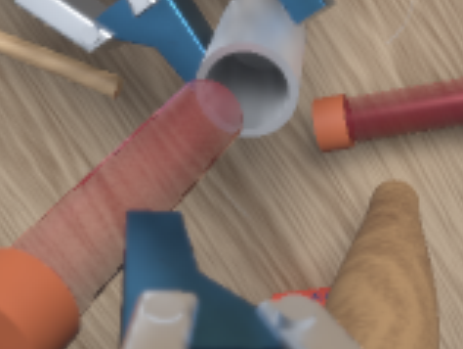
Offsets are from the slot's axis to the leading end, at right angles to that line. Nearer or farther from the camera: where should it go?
nearer
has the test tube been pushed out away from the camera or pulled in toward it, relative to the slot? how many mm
pushed out away from the camera, 3 mm
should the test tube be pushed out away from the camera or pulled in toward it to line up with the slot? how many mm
pulled in toward the camera, 3 mm
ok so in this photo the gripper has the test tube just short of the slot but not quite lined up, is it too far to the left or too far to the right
too far to the left
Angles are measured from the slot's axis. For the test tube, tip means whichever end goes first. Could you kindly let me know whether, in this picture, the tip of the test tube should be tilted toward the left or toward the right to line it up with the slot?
The tip should be tilted toward the left.
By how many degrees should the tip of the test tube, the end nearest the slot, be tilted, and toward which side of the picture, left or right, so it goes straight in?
15° to the left
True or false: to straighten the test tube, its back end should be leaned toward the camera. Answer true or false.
true
